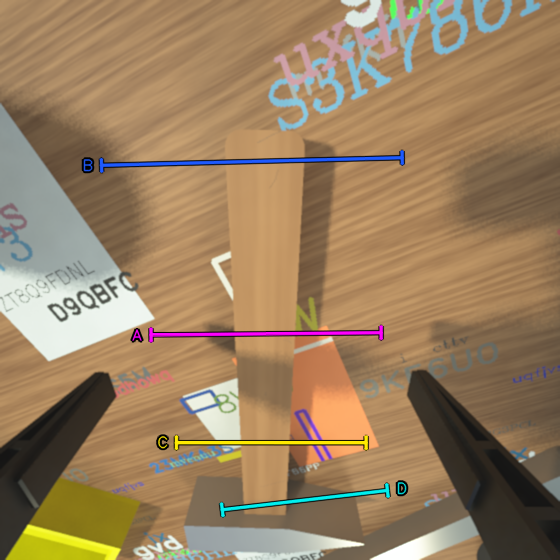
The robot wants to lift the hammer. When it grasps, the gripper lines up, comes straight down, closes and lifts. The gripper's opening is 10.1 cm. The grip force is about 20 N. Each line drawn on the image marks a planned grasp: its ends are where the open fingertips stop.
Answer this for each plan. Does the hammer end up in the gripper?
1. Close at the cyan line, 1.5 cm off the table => No.
